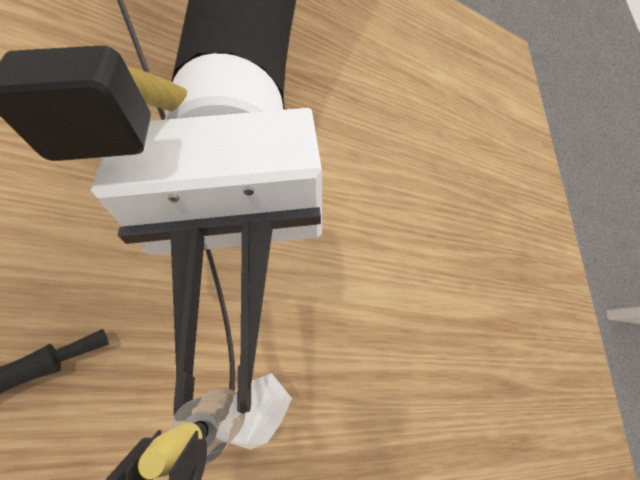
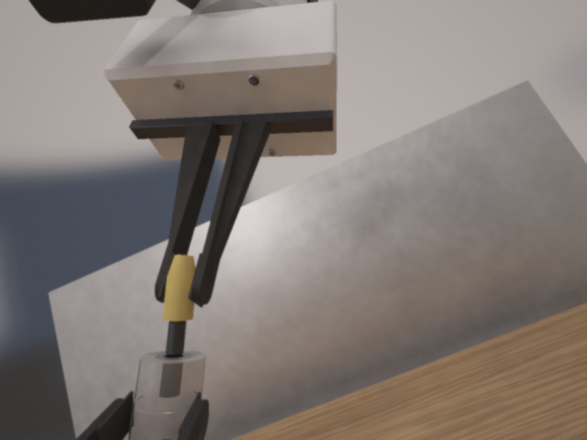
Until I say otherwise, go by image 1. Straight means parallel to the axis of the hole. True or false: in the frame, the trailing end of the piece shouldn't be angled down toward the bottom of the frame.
False
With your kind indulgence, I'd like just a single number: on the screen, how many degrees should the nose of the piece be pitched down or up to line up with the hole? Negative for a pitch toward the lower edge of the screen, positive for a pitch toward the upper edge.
+2°
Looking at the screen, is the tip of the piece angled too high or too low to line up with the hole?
Too low
